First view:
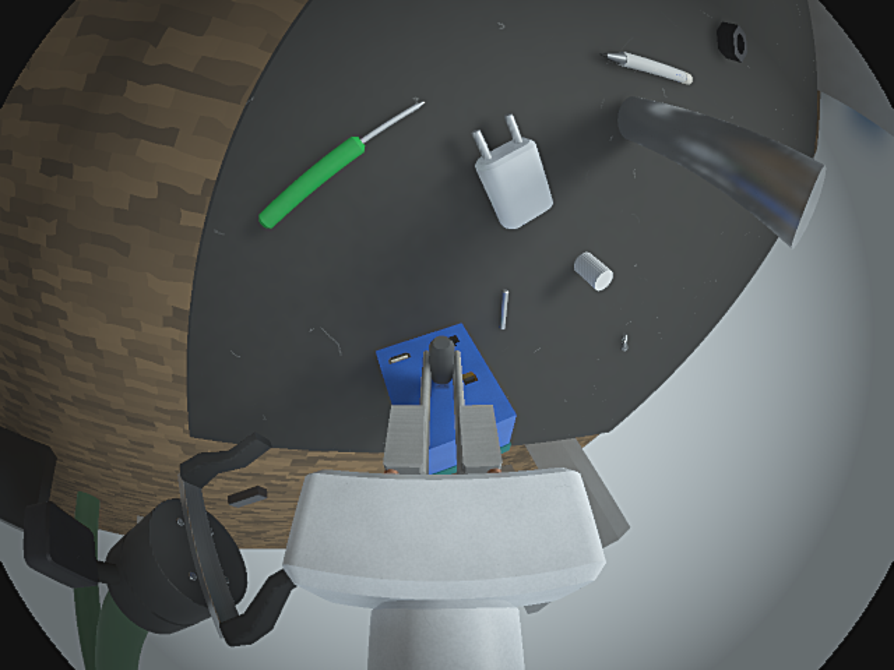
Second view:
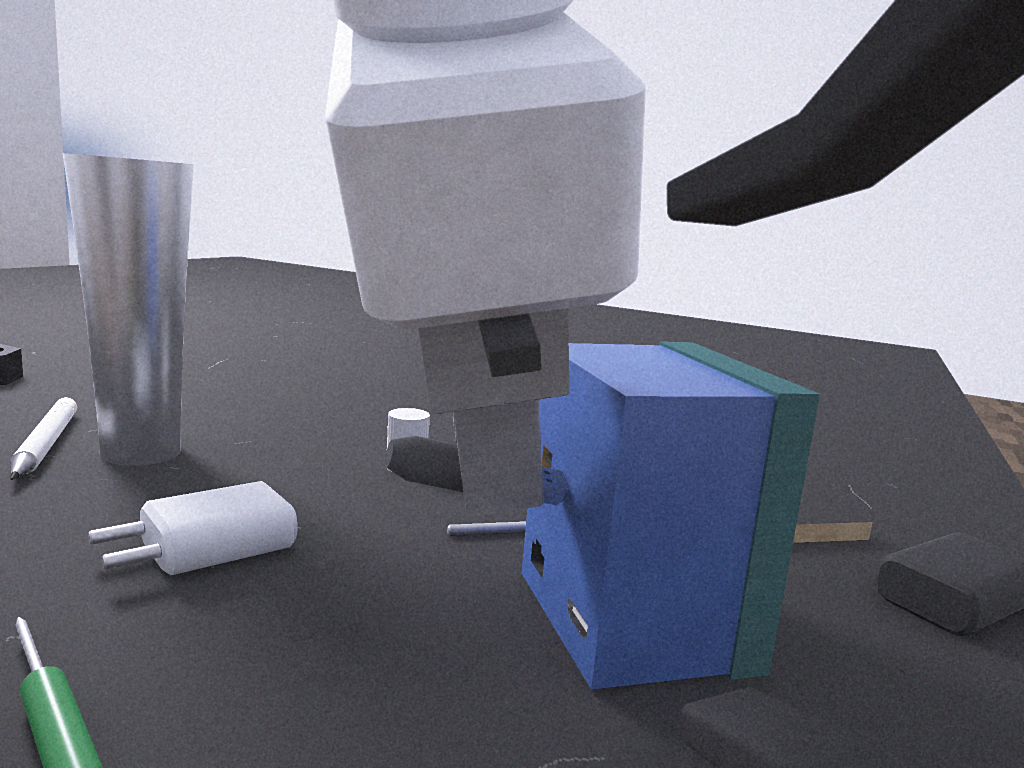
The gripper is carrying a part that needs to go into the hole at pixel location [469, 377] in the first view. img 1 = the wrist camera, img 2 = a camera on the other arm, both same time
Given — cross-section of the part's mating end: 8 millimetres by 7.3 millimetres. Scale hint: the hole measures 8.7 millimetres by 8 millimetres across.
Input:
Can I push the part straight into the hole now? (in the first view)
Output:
Not yet. Tilt the part's back end 3.8 degrees left and 13.2 degrees farther from the camera, pivoting on its tip. Twist it 20.7 degrees counterclockwise, as seen from its back end. Shift the part 17 mm right and 3 mm farther from the camera. Then push it straight in.
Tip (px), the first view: (441, 383)
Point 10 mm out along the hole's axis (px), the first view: (469, 368)
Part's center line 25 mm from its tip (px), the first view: (441, 366)
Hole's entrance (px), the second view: (546, 461)
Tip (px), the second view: (560, 489)
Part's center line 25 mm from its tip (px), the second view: (480, 472)
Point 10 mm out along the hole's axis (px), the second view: (515, 462)
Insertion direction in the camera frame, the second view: [0.96, 0.01, 0.28]
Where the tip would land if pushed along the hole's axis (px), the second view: (564, 489)
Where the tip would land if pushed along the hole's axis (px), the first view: (442, 384)
